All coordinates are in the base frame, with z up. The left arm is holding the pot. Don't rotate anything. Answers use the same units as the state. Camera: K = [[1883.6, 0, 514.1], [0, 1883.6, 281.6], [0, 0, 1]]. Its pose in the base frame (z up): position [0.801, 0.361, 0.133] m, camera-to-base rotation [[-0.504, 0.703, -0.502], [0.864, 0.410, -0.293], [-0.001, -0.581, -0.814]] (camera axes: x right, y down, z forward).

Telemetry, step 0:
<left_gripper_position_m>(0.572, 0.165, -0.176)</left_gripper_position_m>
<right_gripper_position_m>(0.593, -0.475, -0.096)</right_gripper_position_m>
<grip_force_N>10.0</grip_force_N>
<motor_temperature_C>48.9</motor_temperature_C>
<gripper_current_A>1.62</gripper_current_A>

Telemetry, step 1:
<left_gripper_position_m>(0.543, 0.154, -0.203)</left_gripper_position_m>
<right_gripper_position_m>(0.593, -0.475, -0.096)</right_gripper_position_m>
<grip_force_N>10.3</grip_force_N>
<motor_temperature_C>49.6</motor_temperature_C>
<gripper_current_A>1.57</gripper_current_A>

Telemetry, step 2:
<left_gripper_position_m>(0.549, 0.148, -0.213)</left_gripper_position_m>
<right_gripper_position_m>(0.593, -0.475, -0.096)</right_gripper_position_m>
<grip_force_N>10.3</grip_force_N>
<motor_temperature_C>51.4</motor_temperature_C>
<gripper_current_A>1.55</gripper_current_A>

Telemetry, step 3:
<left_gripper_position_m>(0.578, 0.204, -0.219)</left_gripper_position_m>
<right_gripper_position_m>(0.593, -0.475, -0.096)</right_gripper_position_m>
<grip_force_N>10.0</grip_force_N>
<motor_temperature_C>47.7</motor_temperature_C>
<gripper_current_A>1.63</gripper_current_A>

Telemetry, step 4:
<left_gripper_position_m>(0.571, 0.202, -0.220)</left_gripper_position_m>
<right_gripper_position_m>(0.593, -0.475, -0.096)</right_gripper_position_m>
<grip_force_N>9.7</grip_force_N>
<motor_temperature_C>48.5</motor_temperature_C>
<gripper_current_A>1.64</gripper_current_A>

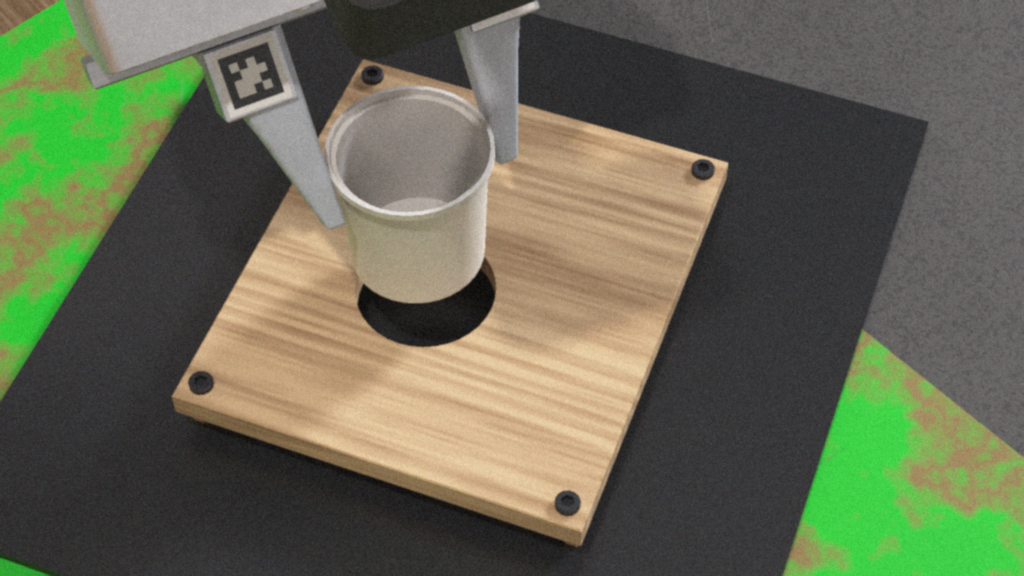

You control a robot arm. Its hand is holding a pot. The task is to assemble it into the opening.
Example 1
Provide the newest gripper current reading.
1.64 A

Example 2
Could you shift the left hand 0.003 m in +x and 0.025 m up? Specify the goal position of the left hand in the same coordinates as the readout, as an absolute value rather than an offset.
(0.574, 0.202, -0.195)
